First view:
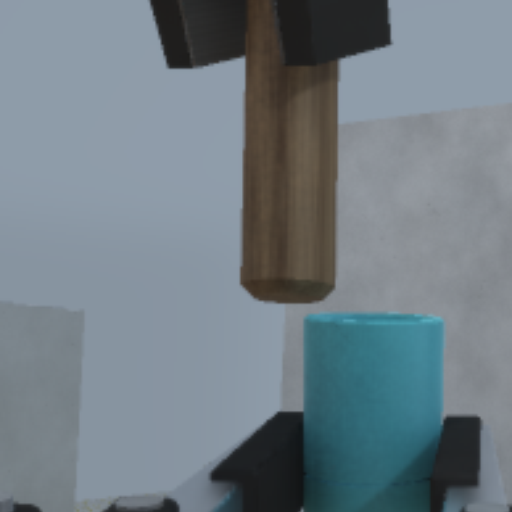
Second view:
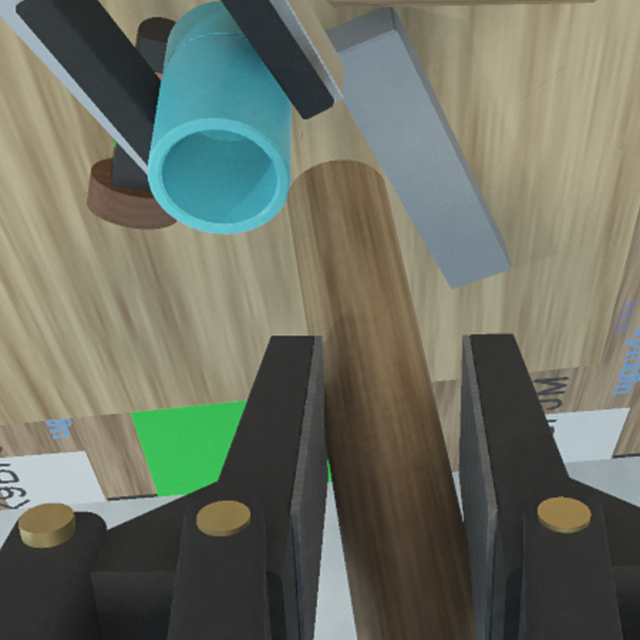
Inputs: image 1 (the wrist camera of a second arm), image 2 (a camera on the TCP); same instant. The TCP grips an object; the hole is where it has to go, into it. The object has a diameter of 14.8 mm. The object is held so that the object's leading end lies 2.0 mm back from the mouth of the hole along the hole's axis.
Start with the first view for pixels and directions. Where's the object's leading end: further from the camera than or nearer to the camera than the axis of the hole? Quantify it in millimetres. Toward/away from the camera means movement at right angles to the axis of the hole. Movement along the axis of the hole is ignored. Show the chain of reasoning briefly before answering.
The first view: tip at x=288, y=298, hole at x=375, y=316
The second view: tip at x=335, y=187, hole at x=219, y=180
Let g be the gap along the axis, d the offset away from the first view's camera, and s the offset to the right in the first view
s ≈ -13.3 mm
In the first view it looks 2.6 mm out along the axis: 1.0 g + 0.06 d = 2.6
In the second view it looks 16.8 mm across the axis (right is positive): 0.75 d - 0.66 s = 16.8
Solving: g = 2.0 mm, d = 10.7 mm
Answer: 10.7 mm further
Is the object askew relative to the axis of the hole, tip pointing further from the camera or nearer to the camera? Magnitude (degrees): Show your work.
If it were straight, the object would be seen about 87° from end-on
It's seen about 98° from end-on
Its back end leans 98 - 87 = 11° further from the camera, so its tip points nearer to the camera
Answer: 11° nearer
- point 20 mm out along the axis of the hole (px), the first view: x=376, y=182
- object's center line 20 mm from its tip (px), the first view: x=290, y=175
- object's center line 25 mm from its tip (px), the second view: x=361, y=321
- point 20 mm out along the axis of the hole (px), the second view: x=212, y=270
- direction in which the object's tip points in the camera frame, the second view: [-0.18, -0.84, 0.52]
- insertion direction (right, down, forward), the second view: [-0.07, -0.75, 0.65]
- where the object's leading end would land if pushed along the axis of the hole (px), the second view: x=334, y=179
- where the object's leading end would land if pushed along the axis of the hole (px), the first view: x=288, y=311
